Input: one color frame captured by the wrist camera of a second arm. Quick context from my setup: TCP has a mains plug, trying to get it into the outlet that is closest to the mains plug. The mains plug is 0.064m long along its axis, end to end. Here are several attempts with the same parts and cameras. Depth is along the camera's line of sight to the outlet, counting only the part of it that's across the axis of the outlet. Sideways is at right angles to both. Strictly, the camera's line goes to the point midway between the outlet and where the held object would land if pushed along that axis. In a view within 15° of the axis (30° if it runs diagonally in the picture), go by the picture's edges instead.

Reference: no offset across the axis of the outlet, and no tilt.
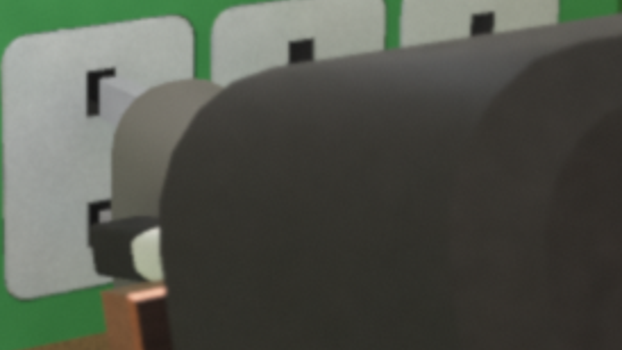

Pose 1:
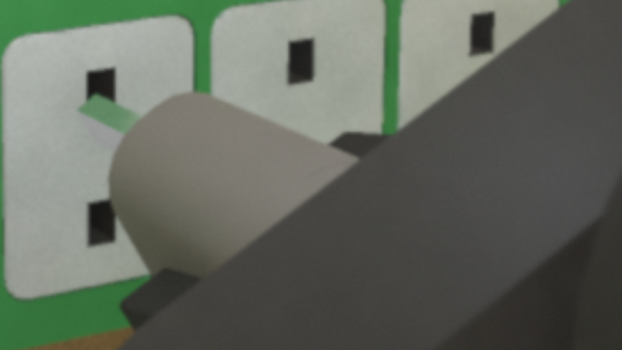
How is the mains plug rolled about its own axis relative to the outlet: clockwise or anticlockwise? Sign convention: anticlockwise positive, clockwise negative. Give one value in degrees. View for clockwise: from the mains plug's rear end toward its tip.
30
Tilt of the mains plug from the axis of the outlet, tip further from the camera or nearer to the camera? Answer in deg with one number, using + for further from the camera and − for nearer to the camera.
-2
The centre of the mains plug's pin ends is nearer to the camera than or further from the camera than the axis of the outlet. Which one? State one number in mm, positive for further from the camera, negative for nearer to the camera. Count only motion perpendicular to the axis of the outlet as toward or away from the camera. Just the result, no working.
-3.7
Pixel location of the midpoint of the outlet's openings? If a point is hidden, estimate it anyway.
(101,157)
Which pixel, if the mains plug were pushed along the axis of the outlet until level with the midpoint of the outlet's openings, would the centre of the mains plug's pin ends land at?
(85,148)
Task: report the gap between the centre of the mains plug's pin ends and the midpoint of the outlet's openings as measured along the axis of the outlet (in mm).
12.1

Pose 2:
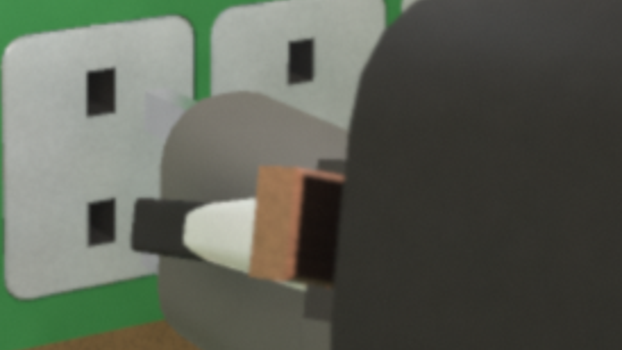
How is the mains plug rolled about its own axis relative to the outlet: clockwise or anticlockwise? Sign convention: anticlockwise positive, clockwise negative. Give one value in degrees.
-1
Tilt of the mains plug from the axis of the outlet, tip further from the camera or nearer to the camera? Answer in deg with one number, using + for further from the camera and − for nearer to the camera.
0
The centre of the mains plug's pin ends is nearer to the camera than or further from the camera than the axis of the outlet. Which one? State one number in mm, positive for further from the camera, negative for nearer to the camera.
1.9
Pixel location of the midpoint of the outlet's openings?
(101,157)
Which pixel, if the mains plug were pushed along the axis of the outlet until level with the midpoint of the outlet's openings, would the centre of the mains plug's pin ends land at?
(114,154)
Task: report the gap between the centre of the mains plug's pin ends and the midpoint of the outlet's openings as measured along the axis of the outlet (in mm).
11.6

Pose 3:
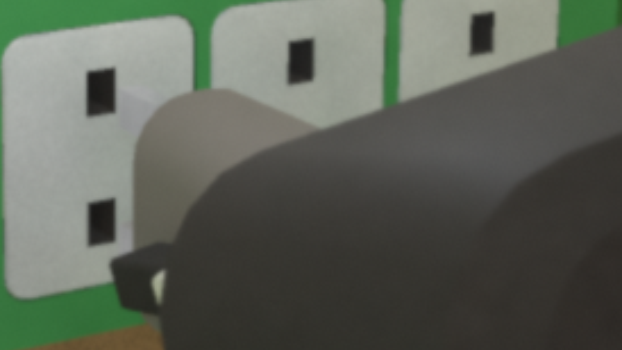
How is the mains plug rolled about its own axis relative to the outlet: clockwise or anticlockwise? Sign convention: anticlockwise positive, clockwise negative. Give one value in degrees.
0
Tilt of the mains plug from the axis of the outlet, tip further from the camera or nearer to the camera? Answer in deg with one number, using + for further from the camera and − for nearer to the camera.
0
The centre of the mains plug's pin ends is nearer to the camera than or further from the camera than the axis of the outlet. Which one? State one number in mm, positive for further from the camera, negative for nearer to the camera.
0.1
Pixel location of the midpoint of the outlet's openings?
(101,157)
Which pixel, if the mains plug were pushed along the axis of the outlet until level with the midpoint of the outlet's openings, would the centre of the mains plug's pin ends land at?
(102,157)
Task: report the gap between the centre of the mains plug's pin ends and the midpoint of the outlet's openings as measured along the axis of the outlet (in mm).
8.1

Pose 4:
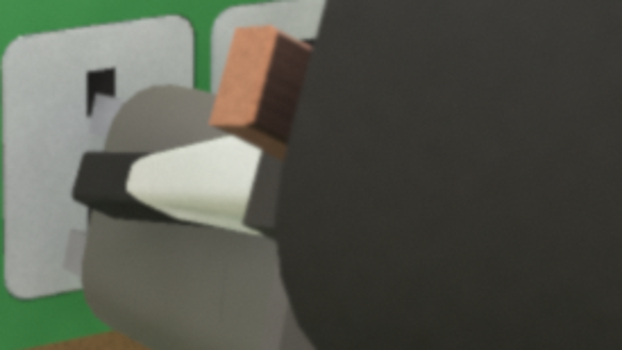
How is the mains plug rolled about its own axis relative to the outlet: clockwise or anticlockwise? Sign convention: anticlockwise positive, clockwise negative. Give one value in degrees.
-16
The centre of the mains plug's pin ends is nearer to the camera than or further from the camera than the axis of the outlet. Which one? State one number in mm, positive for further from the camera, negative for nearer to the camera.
-1.0
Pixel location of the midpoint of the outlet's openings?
(101,157)
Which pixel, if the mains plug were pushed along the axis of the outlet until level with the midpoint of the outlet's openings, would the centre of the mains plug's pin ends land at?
(83,178)
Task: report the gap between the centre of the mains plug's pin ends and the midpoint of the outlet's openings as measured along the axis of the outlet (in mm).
1.5
